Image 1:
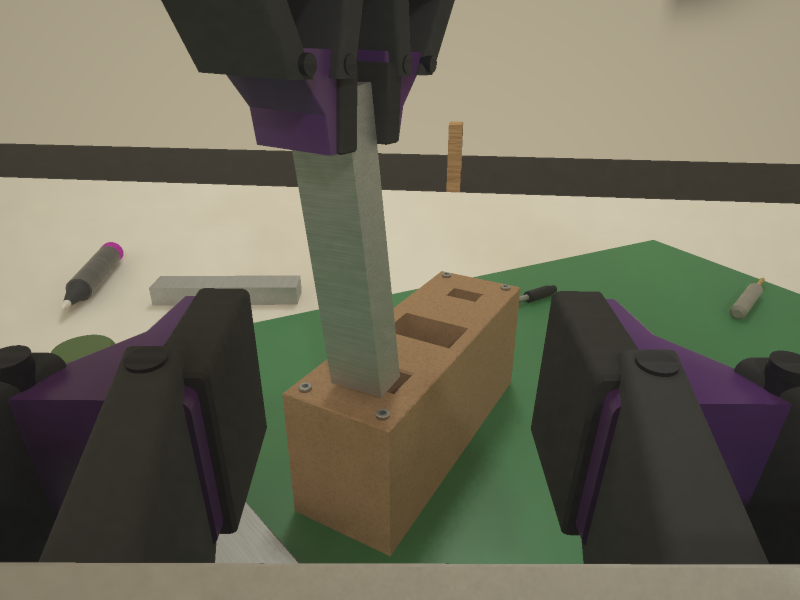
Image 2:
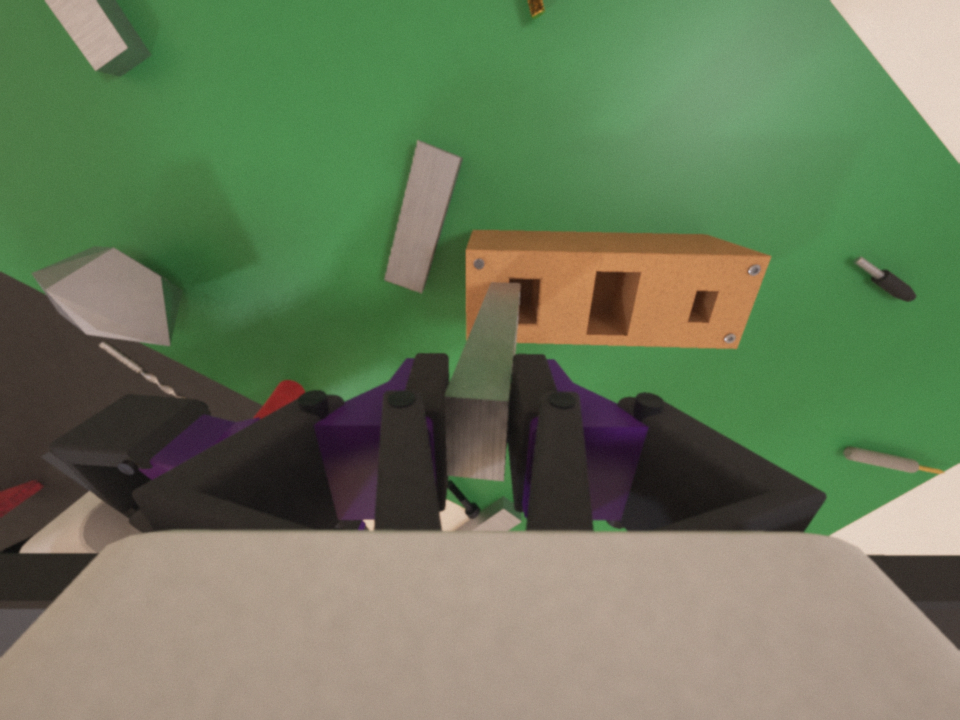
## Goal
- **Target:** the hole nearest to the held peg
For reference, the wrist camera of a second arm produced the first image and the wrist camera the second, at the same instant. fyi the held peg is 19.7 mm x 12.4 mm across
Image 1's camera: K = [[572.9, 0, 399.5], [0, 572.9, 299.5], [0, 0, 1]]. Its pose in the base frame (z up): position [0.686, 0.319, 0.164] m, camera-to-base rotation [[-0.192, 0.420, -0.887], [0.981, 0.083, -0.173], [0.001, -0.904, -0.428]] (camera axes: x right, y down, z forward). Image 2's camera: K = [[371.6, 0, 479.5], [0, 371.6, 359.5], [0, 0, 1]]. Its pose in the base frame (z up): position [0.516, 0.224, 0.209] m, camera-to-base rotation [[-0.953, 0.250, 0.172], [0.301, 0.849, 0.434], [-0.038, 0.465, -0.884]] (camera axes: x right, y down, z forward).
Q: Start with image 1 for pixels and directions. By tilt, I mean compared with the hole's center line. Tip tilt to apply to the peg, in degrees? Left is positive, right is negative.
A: +5°
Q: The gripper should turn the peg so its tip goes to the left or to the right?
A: So the tip goes to the left.
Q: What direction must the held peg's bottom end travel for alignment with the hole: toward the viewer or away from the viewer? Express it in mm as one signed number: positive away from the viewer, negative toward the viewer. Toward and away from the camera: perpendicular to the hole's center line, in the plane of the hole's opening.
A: 7.2
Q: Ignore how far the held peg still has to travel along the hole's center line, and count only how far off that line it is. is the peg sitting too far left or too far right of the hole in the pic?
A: too far left
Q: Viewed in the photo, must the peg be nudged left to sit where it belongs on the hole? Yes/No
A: No
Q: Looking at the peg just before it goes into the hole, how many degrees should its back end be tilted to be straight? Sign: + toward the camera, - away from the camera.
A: -3°
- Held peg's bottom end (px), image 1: (365, 379)
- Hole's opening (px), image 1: (377, 374)
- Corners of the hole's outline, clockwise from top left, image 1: (342, 375), (362, 358), (411, 373), (392, 392)
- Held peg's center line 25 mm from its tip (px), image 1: (357, 316)
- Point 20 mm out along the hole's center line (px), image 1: (376, 324)
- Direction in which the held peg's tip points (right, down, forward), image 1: [0.08, 0.88, 0.47]
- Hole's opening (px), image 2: (523, 302)
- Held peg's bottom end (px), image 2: (504, 305)
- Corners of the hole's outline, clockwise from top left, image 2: (509, 278), (540, 279), (536, 324), (507, 324)
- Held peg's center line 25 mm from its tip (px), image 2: (500, 325)
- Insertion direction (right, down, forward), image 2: [0.04, -0.47, 0.88]
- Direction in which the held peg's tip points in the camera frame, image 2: [0.12, -0.42, 0.90]
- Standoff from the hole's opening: 2.7 mm
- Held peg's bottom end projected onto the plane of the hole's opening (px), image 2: (504, 303)
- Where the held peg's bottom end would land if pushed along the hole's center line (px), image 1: (366, 386)
